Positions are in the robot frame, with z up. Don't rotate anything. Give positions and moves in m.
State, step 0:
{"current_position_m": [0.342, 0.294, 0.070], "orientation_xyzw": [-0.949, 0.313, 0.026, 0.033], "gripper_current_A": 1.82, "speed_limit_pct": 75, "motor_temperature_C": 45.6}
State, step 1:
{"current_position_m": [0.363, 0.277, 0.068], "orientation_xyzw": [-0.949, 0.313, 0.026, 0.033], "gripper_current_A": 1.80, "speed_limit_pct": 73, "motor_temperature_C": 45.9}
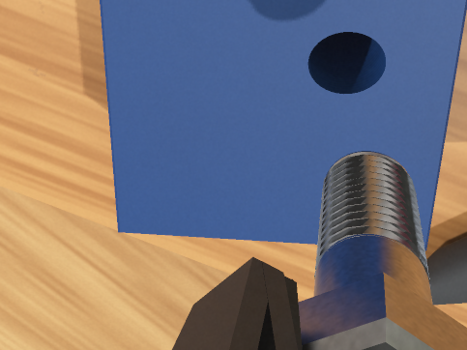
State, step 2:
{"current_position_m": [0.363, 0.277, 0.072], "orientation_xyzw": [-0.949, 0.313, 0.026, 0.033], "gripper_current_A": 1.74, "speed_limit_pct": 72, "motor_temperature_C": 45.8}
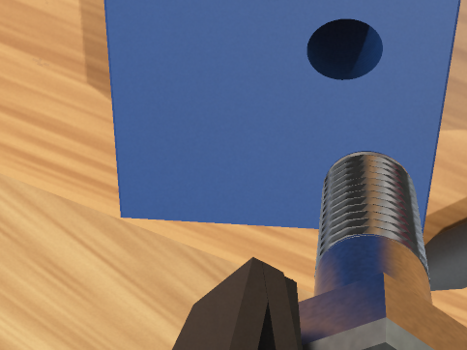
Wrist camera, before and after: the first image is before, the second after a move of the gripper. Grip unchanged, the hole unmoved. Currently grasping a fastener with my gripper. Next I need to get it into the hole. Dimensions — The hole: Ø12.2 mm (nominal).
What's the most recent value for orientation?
[-0.949, 0.313, 0.026, 0.033]
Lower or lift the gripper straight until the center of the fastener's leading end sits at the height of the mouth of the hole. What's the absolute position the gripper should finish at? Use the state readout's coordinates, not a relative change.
[0.363, 0.277, 0.038]
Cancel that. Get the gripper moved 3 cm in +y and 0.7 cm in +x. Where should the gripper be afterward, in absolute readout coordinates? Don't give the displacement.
[0.370, 0.307, 0.072]
